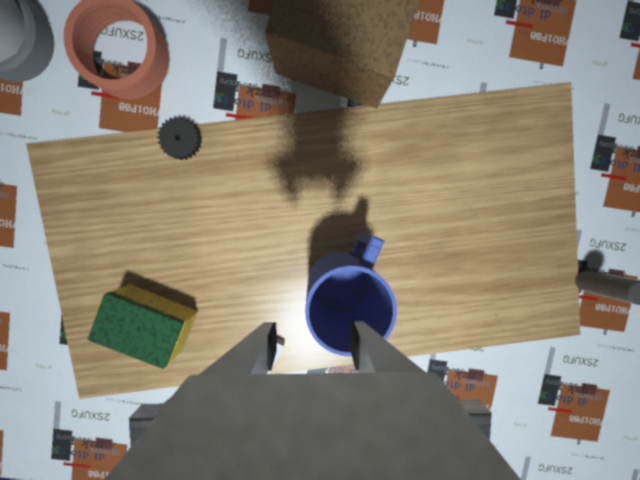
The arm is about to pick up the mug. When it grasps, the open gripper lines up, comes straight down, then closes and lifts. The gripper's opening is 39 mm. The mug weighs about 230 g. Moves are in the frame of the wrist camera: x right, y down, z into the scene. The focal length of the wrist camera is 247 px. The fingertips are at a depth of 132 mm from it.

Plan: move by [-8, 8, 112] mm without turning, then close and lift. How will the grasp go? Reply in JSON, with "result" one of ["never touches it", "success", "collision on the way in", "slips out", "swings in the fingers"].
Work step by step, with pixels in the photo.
Open fingertips: [288, 300] and [328, 300]
Their height above the table: 61 mm
Way in: clear.
The fingers overlap it by 37 mm from their tips.
Width at the pads: 4 mm
Once gripped, the pads press on it head-on.
Weight: about 230 g
Center of mass: [345, 287], 40 mm horizontally from the middle of where it's gripped
The pads can hold that.
Answer: {"result": "success"}

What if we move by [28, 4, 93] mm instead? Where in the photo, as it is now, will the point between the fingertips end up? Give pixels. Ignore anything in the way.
[347, 301]

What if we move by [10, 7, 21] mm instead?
[330, 334]
